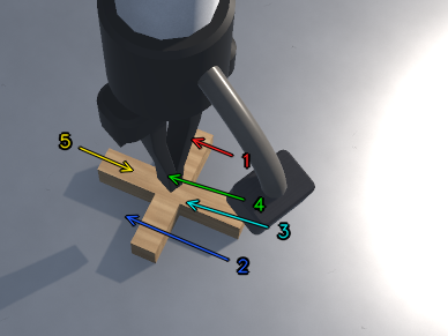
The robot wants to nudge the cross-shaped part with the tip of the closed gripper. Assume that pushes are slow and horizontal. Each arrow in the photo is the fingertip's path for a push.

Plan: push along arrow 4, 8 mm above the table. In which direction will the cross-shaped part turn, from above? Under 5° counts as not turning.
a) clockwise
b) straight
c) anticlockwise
c
